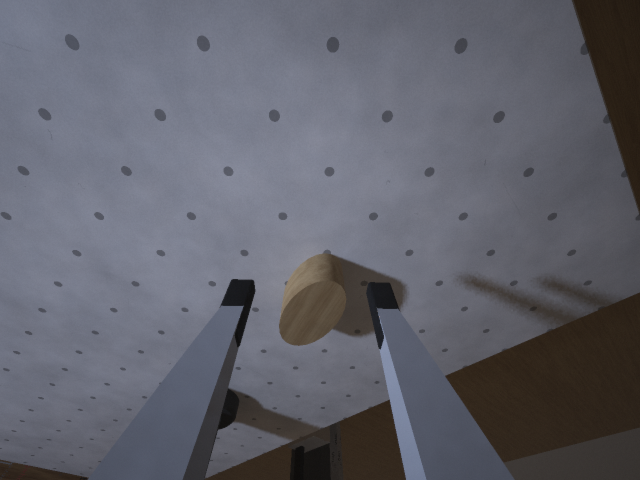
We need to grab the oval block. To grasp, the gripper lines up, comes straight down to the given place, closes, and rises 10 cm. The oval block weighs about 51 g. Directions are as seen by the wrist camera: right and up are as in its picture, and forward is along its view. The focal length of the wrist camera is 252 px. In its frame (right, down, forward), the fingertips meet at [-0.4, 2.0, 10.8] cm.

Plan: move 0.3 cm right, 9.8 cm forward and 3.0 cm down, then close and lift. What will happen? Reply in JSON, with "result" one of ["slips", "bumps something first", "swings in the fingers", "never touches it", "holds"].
{"result": "bumps something first"}
